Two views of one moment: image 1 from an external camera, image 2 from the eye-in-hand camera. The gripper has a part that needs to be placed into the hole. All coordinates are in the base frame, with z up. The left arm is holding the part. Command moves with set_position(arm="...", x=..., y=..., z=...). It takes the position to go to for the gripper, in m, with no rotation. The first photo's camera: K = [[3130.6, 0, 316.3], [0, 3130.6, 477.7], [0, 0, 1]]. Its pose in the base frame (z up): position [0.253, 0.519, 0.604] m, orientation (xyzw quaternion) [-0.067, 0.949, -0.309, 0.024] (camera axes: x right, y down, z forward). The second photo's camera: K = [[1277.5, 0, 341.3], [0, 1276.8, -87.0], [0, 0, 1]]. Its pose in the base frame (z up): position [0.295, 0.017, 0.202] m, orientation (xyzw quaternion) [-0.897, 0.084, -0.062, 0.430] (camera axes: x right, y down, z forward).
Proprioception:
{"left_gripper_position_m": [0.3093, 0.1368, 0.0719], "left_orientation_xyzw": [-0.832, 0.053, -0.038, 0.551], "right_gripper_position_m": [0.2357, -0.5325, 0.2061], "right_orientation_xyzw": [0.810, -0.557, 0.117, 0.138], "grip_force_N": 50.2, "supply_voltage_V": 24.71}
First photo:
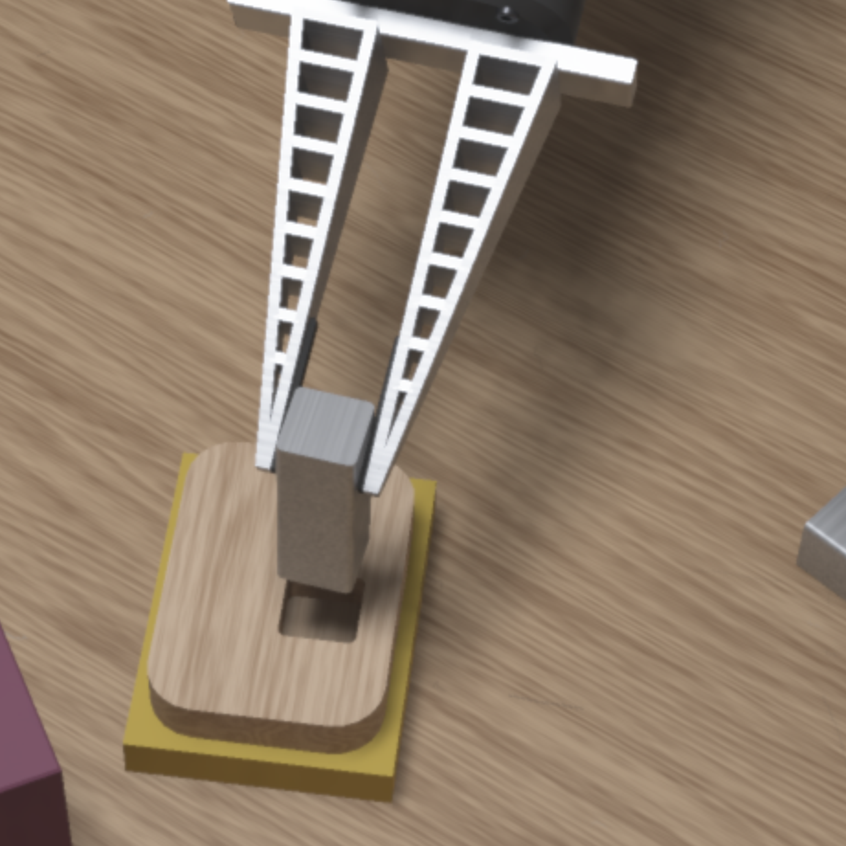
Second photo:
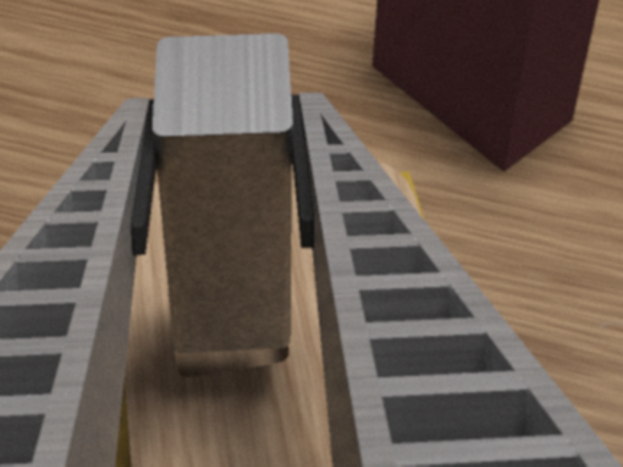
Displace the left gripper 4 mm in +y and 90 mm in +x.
set_position(arm="left", x=0.3993, y=0.1408, z=0.0719)
